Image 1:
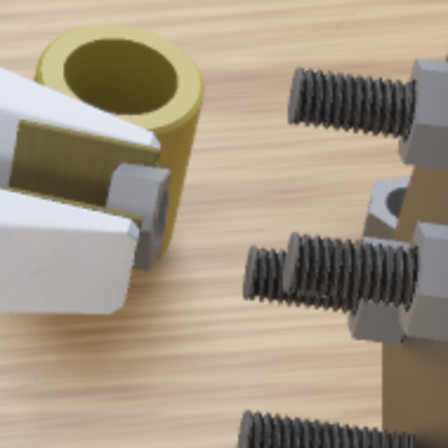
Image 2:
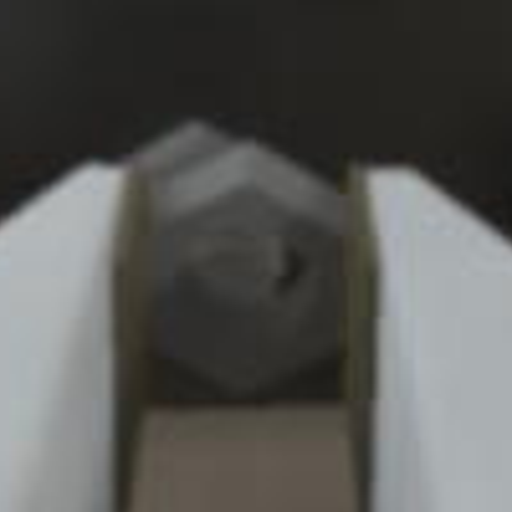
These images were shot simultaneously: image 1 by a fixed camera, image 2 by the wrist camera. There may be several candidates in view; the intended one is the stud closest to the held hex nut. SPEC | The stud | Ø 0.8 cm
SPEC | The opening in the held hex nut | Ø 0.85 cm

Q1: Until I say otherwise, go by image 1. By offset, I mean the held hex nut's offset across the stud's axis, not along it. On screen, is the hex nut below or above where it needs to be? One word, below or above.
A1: above

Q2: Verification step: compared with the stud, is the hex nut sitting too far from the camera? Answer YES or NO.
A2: NO

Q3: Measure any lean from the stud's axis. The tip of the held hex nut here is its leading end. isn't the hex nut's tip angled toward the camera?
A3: yes

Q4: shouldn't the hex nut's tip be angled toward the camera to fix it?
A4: no
